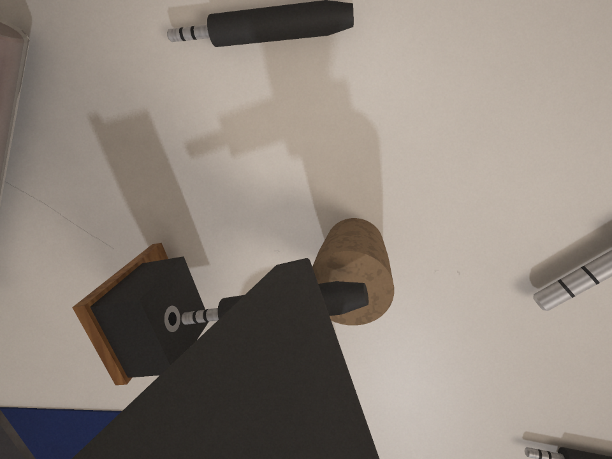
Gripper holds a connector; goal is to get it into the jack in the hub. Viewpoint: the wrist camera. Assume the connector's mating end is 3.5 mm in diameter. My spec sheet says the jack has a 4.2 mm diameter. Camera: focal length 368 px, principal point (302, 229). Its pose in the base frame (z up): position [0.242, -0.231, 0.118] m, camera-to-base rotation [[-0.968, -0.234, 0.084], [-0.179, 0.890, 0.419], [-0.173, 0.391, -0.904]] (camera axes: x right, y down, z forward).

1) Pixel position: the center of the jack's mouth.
(172, 318)
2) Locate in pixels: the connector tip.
(183, 318)
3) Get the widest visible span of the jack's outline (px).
14 px
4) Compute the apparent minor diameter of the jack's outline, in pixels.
8 px
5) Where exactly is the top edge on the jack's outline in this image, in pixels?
(172, 311)
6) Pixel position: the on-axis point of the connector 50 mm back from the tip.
(350, 296)
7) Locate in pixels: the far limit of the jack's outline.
(176, 318)
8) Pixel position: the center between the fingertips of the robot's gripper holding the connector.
(302, 298)
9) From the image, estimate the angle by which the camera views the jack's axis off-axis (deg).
55°
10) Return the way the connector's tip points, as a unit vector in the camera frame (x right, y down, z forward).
[-0.94, 0.19, 0.30]
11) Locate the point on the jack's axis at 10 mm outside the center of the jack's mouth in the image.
(200, 315)
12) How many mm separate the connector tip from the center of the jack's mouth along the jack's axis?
8 mm
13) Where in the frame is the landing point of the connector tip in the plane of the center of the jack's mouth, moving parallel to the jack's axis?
(160, 321)
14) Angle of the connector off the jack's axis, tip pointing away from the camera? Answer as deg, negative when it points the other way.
3
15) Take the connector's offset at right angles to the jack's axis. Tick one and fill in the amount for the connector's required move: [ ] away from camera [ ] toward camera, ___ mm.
Away from camera, 6 mm
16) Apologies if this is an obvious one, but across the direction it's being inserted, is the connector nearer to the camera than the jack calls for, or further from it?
nearer
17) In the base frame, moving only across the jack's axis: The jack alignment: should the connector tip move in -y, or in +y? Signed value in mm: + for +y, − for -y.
2
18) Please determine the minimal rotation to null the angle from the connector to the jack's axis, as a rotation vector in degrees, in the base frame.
[1, -2, -2]
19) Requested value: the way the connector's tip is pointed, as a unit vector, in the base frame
[0.89, 0.46, -0.03]
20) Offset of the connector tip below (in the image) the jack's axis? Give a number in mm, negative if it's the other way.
0
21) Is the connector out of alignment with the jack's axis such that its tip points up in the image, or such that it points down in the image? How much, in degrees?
Down, 1°
